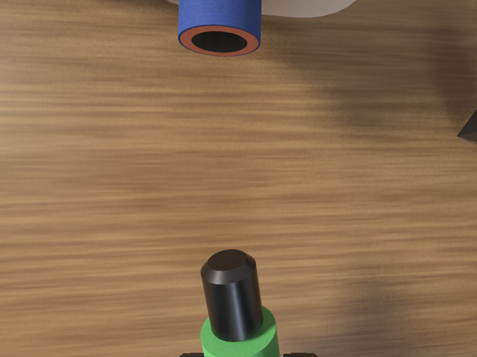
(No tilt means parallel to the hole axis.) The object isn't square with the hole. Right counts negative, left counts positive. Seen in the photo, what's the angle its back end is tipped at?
-10°
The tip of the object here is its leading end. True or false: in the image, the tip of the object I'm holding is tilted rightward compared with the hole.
False
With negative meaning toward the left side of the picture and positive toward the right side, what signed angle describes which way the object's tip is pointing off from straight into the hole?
-10°
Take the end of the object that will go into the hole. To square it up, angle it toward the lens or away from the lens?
Away from the lens
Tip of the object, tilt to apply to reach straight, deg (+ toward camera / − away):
-15°
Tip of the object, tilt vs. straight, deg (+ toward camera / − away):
15°
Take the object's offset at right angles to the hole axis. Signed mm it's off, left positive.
-2.4 mm
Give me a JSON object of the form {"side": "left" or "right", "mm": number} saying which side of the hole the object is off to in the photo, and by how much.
{"side": "right", "mm": 2.4}
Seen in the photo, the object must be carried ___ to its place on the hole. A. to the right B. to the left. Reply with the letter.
B
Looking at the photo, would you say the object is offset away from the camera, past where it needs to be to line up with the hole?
No
